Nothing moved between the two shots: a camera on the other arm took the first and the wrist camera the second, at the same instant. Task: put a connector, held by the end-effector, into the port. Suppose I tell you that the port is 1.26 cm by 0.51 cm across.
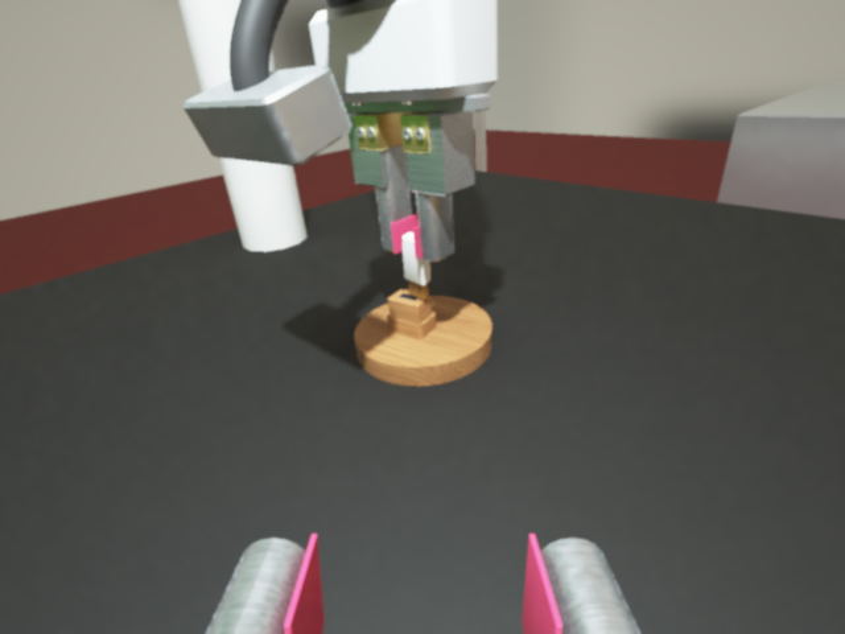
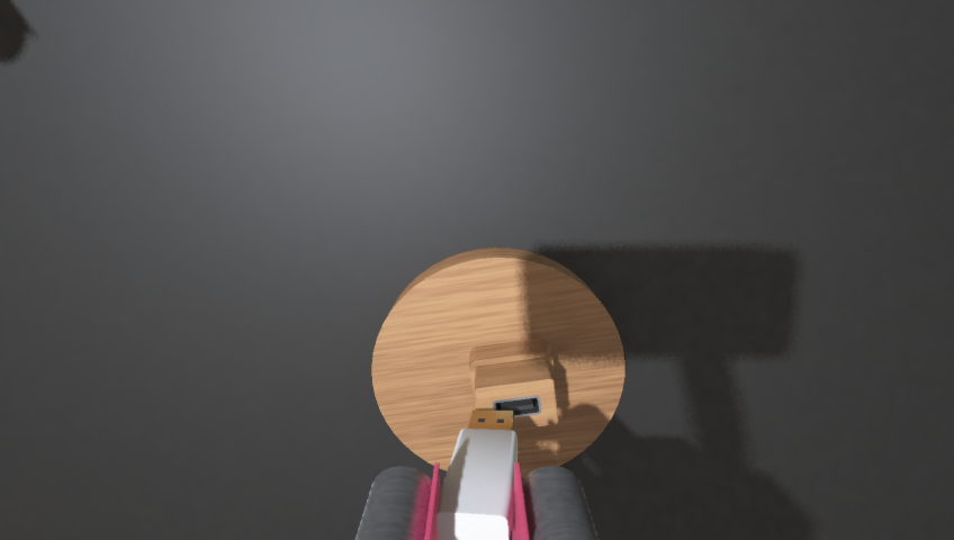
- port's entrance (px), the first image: (409, 296)
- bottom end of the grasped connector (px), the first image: (418, 295)
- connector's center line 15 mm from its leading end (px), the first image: (417, 275)
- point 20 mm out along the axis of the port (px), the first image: (406, 267)
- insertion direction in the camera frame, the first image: [0.08, 0.87, 0.48]
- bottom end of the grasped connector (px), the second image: (493, 416)
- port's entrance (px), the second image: (517, 407)
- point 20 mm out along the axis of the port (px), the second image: (524, 457)
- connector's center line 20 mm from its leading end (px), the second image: (484, 461)
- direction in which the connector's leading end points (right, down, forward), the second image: [0.14, -0.19, 0.97]
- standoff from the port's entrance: 2 mm
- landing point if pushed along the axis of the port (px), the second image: (493, 411)
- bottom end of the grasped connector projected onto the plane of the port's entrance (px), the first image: (419, 298)

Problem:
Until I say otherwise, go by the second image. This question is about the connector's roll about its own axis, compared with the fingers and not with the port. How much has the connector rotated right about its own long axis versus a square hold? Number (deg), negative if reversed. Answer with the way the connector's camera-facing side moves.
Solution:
-3.2

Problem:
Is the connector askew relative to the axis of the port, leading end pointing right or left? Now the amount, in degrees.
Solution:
7.2° right

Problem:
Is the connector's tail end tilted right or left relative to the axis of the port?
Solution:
left

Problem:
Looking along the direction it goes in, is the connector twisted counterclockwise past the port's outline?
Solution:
No.

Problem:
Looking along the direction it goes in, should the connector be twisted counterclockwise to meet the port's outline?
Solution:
Yes.

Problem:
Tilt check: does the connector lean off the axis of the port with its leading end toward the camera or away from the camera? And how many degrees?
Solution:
6.8° away

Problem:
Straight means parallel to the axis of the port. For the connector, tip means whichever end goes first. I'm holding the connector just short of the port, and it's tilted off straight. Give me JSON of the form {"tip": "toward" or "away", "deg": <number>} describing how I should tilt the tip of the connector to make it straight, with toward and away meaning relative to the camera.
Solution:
{"tip": "toward", "deg": 6.8}

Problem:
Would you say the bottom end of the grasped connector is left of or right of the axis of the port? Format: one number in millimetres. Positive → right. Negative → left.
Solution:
-7

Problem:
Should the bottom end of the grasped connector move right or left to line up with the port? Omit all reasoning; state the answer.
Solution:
right
